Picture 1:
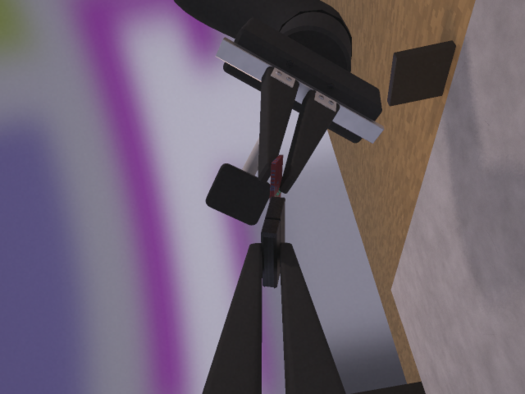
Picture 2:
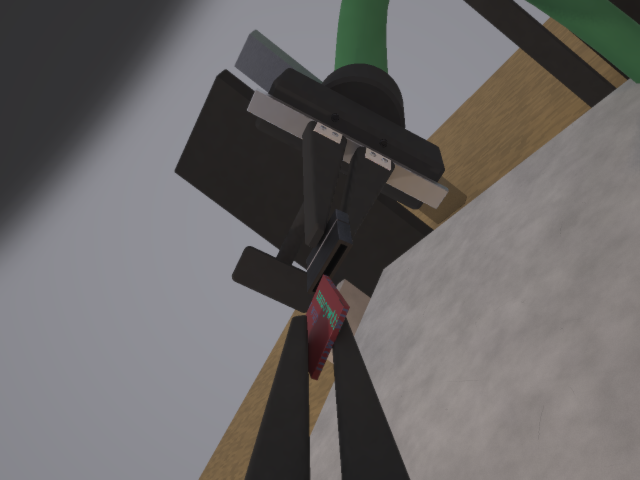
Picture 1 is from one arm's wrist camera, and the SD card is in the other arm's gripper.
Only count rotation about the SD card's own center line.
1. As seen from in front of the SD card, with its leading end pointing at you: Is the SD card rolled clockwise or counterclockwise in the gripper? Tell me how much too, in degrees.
26 degrees counterclockwise
